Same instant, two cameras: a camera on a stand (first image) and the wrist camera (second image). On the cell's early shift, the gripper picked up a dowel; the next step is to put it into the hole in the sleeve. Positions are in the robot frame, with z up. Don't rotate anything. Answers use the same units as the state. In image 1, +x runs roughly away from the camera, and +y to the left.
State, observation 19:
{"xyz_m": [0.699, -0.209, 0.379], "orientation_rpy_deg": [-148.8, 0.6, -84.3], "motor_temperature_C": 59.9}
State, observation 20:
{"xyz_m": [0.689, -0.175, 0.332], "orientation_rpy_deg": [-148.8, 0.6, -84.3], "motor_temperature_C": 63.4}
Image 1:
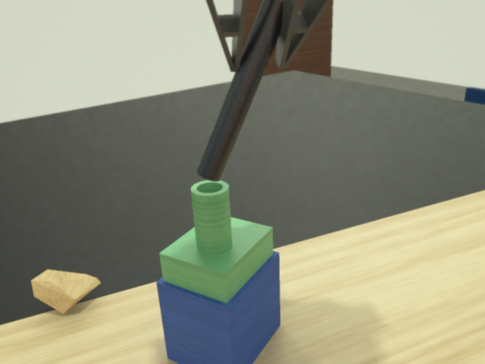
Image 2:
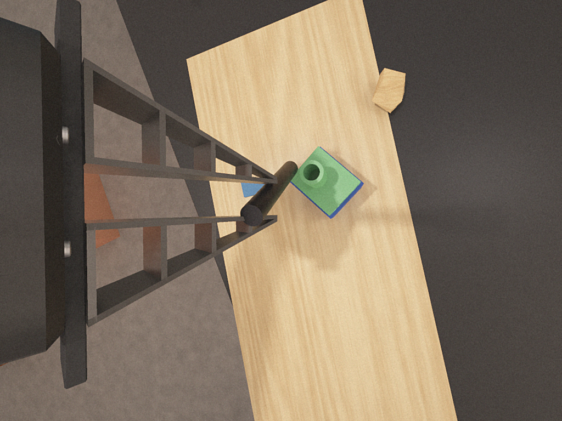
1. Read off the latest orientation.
[-148.8, 0.6, -84.3]
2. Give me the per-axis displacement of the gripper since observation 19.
[-0.010, 0.034, -0.047]
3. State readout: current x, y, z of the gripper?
[0.689, -0.175, 0.332]
